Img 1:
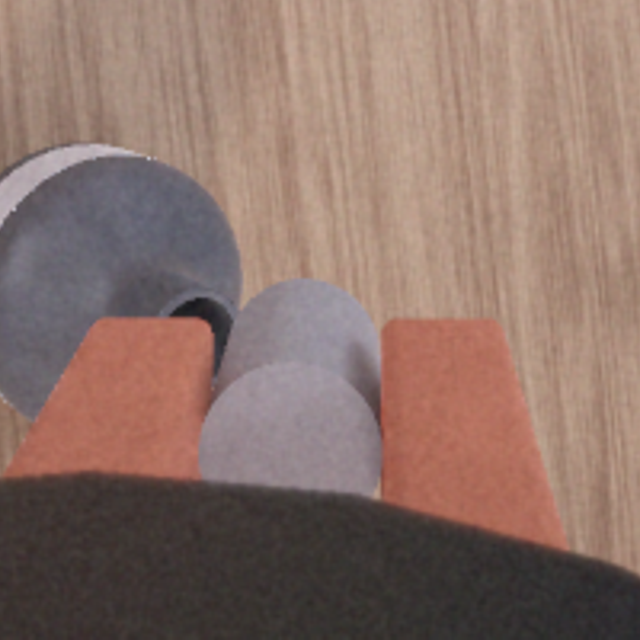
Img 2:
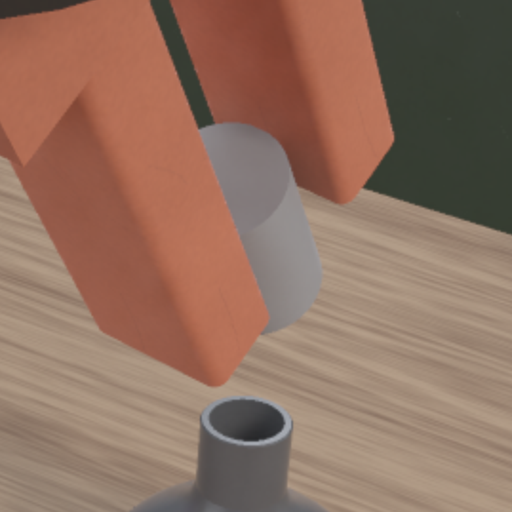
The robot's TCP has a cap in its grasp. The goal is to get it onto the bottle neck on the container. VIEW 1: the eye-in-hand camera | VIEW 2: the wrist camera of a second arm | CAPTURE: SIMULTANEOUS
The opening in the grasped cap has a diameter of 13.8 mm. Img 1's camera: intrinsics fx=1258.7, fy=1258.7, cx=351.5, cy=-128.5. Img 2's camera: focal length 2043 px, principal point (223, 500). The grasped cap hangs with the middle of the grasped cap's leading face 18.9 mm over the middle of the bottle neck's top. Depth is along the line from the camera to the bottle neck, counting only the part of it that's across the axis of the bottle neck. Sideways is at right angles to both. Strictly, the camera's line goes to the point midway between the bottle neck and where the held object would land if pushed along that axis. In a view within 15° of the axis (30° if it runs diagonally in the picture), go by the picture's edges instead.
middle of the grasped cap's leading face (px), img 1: (303, 353)
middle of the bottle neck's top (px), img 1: (196, 342)
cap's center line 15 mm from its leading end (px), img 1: (295, 412)
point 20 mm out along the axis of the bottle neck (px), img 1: (276, 387)
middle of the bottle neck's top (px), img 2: (246, 420)
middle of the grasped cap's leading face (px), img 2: (259, 280)
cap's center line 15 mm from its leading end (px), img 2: (236, 219)
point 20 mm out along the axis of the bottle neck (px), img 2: (257, 291)
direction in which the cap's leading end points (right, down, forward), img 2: [0.21, 0.42, 0.89]
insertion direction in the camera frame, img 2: [-0.07, 0.81, 0.58]
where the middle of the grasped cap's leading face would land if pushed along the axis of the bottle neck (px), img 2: (249, 400)
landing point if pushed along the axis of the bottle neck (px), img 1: (226, 314)
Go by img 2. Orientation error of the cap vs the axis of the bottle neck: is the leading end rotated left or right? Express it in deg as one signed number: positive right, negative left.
14
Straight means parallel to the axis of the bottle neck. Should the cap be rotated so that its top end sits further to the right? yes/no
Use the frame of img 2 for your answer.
yes
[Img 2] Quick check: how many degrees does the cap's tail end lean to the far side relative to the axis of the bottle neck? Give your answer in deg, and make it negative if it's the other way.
-30
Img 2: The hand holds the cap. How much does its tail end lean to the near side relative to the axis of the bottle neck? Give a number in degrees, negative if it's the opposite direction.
30
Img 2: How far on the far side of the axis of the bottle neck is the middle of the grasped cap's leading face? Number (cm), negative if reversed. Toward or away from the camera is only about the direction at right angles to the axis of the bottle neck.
0.48
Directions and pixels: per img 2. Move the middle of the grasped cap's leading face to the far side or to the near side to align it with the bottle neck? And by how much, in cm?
0.48 cm to the near side
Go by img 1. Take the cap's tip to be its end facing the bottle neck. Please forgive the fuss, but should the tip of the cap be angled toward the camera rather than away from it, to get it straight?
Yes
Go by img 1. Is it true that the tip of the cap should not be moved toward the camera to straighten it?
No
